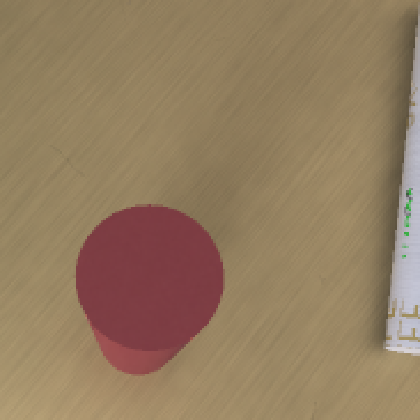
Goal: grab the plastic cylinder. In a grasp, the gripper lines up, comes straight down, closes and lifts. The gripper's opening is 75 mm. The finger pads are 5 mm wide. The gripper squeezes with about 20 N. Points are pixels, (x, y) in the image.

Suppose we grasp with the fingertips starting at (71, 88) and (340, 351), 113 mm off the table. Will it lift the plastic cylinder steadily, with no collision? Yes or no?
No
